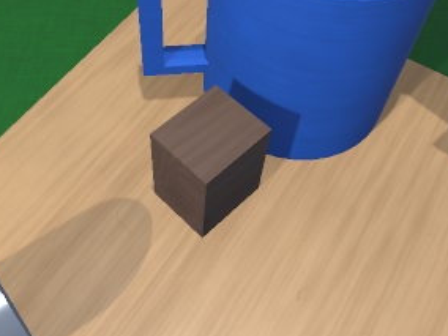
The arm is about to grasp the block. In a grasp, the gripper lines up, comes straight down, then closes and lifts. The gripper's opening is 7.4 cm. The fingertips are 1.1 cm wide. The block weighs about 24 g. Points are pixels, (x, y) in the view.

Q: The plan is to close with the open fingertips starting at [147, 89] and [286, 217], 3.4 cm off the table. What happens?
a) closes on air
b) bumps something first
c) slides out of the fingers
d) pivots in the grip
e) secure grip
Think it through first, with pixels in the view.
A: Way in: clear.
The fingers overlap it by 0.8 cm from their tips.
Width at the pads: 2.7 cm
Once gripped, the pads press on it head-on.
Weight: about 24 g
Center of mass: [208, 163], 0.1 cm horizontally from the middle of where it's gripped
The pads can hold that.
Answer: e
